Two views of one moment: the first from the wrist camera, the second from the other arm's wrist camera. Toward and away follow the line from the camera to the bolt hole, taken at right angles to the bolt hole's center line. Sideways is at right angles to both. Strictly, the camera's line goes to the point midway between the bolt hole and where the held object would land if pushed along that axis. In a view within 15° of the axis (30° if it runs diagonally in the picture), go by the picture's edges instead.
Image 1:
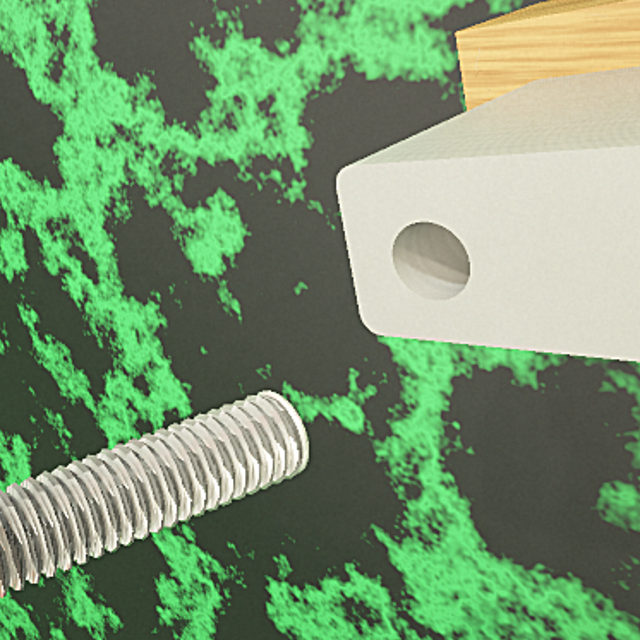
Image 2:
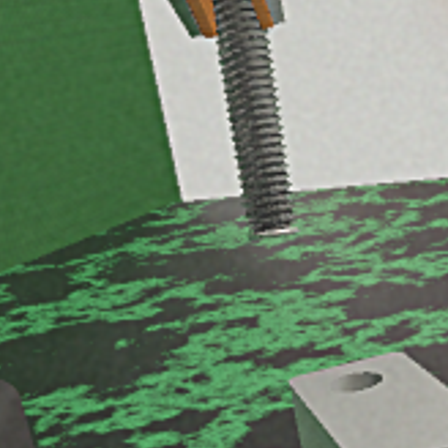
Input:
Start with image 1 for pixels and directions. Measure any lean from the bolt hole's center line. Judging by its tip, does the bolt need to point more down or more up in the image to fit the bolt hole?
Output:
up

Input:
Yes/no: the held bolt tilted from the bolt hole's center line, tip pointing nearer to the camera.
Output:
yes

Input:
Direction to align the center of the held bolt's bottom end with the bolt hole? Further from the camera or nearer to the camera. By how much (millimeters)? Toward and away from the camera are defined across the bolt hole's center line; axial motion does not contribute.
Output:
7.2 mm nearer

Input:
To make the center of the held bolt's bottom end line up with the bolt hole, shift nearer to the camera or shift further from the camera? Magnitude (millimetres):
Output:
7.2 mm nearer

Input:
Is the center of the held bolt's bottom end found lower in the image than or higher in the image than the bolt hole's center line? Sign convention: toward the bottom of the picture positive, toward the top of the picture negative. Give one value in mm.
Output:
7.0
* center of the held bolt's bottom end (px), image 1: [282, 431]
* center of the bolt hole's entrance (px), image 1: [429, 261]
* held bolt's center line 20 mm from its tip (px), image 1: [127, 492]
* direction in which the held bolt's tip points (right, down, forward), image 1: [0.89, -0.24, 0.40]
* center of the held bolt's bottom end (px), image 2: [273, 236]
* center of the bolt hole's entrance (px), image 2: [355, 382]
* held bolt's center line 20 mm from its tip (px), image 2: [256, 126]
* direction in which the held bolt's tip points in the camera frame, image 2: [0.15, 0.99, 0.07]
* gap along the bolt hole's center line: 30.3 mm
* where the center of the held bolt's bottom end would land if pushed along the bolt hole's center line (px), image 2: [303, 391]
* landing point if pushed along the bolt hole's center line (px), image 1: [425, 331]
